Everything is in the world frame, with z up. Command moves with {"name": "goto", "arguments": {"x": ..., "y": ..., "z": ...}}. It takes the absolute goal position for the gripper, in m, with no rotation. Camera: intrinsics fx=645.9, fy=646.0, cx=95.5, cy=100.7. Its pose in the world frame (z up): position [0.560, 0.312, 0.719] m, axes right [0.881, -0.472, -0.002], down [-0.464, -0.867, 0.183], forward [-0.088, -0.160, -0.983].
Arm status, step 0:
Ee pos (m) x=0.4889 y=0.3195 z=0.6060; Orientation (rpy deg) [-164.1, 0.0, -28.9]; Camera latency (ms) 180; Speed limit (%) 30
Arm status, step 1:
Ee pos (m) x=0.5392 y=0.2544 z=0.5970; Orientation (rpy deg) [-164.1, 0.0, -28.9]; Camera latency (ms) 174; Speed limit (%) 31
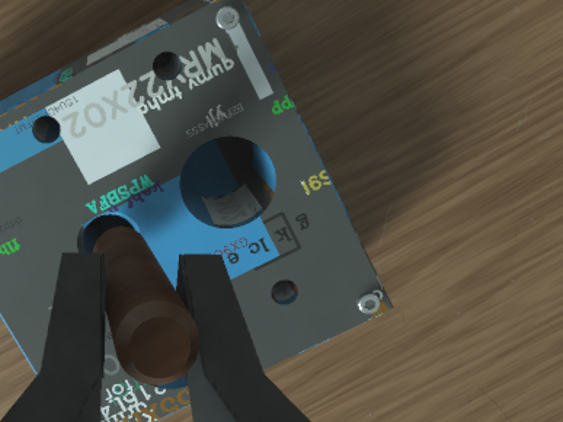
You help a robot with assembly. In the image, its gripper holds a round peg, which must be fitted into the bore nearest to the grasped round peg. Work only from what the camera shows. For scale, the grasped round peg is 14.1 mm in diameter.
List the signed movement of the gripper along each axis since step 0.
x=0.0503 y=-0.0651 z=-0.0090
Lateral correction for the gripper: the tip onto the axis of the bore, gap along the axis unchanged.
{"name": "goto", "arguments": {"x": 0.5374, "y": 0.2563, "z": 0.5970}}
